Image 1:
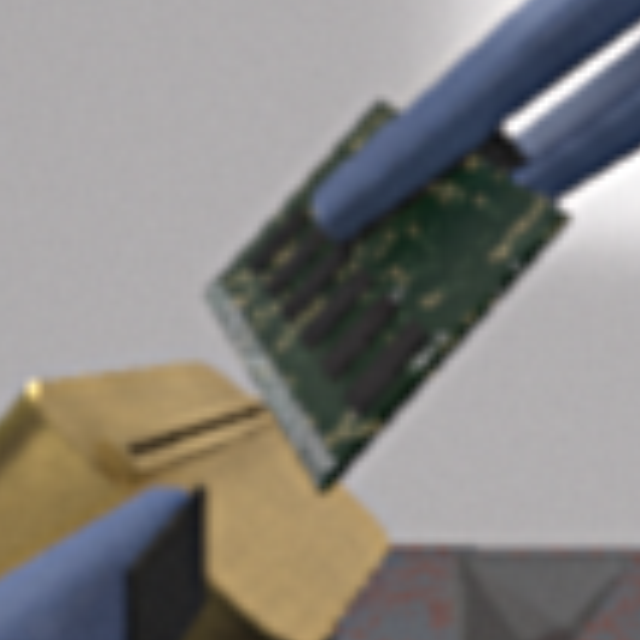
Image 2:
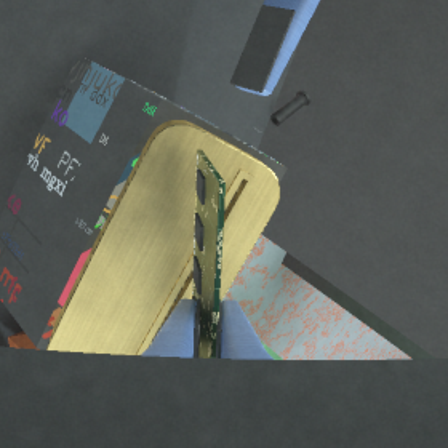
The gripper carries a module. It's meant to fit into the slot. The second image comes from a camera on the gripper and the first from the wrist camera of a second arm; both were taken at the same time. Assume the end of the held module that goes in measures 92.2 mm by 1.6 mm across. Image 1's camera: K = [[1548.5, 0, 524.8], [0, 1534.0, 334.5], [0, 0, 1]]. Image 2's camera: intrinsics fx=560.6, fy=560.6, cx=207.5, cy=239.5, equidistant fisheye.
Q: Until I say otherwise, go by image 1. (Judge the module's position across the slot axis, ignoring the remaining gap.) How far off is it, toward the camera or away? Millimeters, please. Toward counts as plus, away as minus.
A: +7.7 mm

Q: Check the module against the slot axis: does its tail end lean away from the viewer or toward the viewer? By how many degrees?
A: 2.0 deg away

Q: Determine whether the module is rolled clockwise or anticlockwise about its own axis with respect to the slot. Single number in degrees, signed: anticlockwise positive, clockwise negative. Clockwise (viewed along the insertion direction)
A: 27.0

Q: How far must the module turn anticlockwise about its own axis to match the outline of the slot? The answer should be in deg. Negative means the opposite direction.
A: -27.0
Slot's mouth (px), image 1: [209, 425]
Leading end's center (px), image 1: [253, 378]
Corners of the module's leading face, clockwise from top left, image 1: [204, 297], [211, 302], [320, 490], [311, 483]
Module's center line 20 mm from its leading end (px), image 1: [340, 280]
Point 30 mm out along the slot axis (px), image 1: [341, 289]
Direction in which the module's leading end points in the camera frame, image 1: [-0.66, 0.75, -0.01]
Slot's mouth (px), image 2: [183, 290]
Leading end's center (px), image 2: [194, 283]
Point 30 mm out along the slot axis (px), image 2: [189, 324]
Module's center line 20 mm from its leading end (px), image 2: [201, 308]
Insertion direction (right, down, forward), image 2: [-0.11, -0.28, 0.95]
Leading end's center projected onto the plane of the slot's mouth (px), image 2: [191, 272]
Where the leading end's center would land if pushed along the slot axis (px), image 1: [201, 431]
